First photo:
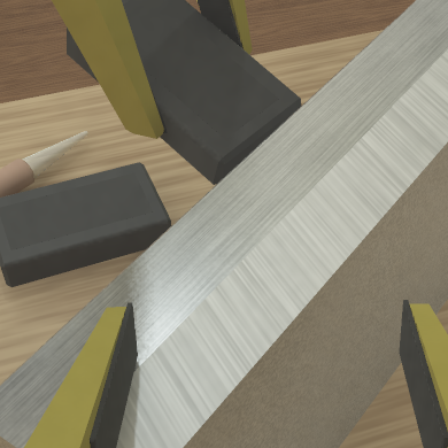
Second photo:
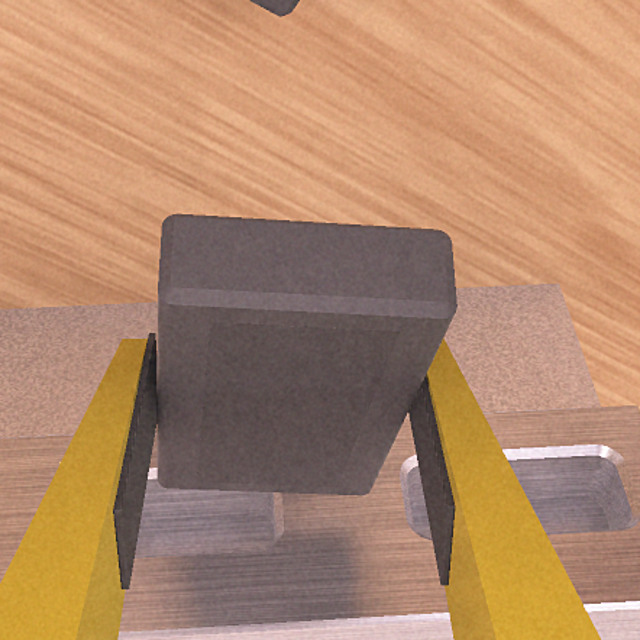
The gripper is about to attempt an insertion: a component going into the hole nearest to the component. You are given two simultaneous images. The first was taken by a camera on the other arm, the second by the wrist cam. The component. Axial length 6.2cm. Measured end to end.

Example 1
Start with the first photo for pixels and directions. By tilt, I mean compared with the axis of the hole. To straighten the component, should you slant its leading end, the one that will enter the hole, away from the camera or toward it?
toward
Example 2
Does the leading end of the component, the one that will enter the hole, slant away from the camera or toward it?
away
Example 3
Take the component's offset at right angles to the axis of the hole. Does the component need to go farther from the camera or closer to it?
Closer to the camera, by 11 mm.
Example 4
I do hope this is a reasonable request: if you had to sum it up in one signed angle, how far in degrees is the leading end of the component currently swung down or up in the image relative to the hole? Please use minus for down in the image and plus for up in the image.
-14.6°
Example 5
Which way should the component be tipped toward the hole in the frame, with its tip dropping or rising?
rising
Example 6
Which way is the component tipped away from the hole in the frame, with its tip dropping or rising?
dropping
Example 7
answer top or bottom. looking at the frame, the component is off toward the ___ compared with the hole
top
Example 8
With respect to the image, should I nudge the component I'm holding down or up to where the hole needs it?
down
